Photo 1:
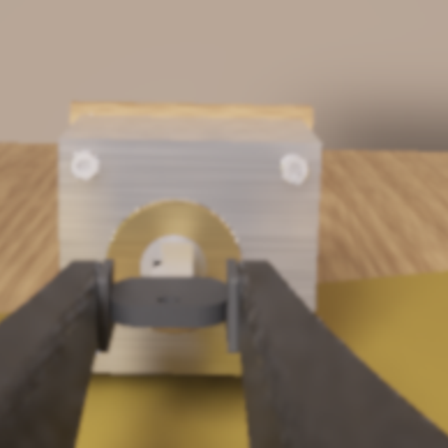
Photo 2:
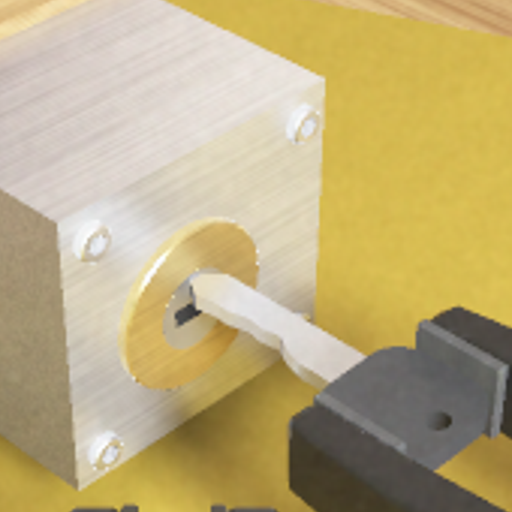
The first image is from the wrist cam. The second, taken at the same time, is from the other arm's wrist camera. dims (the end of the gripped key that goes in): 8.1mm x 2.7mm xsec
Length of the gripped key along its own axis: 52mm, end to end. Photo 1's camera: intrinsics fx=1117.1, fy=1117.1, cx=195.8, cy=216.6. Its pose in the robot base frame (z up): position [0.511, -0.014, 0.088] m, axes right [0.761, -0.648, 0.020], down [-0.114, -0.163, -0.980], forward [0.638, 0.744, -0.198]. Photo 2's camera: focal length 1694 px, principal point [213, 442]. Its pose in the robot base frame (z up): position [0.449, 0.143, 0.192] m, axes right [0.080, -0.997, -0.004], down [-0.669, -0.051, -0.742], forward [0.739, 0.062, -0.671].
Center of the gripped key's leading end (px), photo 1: [174, 247]
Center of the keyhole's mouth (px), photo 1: [173, 268]
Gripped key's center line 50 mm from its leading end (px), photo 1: [168, 314]
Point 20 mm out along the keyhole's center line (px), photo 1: [171, 293]
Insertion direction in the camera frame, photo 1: [0.00, -0.20, 0.98]
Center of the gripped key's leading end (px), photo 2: [195, 285]
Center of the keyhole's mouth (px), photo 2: [195, 308]
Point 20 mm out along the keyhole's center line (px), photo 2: [289, 366]
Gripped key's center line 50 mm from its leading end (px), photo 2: [449, 438]
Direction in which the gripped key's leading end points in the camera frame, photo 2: [-0.71, -0.47, 0.53]
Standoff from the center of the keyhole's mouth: 0.1 mm
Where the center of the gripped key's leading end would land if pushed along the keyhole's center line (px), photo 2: [195, 284]
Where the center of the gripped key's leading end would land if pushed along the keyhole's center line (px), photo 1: [174, 247]
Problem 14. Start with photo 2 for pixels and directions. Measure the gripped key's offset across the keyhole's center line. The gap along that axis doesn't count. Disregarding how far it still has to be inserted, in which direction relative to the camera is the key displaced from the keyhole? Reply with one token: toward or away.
toward
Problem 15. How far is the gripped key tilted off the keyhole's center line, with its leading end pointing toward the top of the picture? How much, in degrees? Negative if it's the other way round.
0
